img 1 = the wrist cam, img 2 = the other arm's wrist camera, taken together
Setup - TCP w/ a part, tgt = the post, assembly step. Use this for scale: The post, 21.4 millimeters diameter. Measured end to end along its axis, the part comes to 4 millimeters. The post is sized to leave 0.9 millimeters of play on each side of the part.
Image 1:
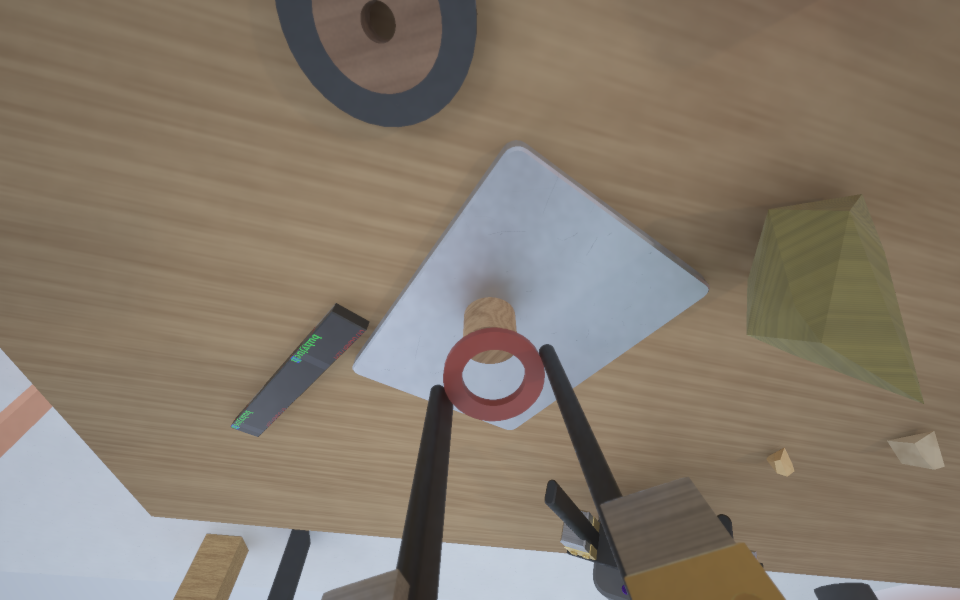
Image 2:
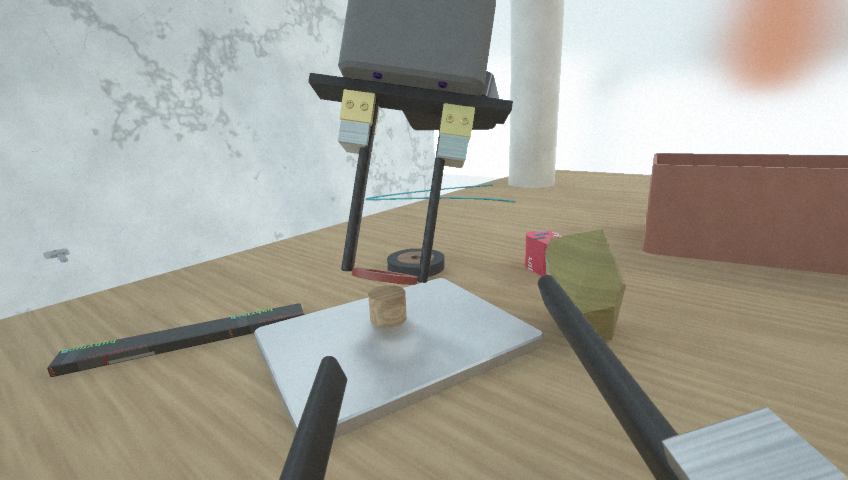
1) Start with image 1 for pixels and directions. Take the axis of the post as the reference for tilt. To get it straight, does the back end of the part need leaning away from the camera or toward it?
Away from the camera

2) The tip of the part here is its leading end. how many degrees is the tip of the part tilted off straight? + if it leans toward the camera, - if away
-22°

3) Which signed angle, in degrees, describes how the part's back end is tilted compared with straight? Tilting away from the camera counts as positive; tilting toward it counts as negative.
-22°

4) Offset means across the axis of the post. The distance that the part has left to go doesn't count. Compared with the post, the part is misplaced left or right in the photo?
Right

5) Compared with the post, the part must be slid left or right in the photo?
Left

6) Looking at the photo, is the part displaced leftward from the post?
No

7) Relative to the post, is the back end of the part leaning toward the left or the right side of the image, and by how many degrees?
Toward the right side, 2 degrees

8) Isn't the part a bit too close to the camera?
No
